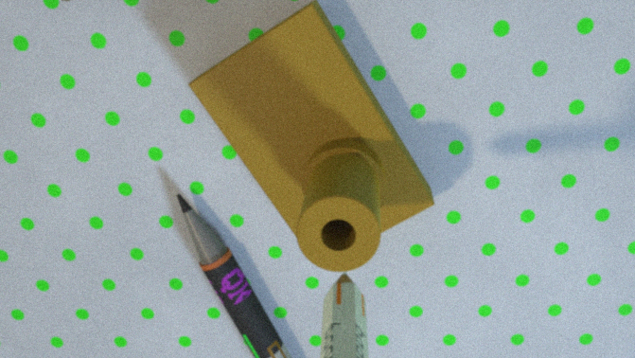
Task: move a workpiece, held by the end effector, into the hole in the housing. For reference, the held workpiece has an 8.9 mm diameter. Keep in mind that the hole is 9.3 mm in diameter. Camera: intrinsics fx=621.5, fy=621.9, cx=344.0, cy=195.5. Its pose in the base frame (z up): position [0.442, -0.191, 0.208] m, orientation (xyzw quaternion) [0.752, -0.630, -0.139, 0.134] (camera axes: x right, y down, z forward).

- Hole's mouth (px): (338, 235)
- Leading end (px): (344, 274)
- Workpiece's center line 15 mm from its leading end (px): (344, 309)
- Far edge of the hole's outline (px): (336, 250)
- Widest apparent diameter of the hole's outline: 35 px
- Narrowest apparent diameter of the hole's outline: 31 px
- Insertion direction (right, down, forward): [0.04, -0.38, 0.93]
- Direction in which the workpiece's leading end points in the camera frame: [0.00, -0.37, 0.93]
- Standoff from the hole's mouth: 22.9 mm
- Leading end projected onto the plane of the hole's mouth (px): (347, 231)

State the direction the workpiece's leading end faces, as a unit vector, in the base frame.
[-0.02, 0.04, -1.00]

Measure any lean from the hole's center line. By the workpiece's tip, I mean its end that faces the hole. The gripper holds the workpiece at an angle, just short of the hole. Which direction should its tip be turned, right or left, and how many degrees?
Right, 2 degrees

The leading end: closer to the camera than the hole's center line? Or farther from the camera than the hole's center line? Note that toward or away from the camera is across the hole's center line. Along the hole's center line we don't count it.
Closer

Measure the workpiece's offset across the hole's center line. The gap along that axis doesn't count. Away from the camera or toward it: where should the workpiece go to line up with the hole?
Away from it

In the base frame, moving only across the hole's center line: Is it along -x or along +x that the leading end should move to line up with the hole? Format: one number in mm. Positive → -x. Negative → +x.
1.6

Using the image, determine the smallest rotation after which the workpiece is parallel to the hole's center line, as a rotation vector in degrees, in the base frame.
[-2, -1, 0]
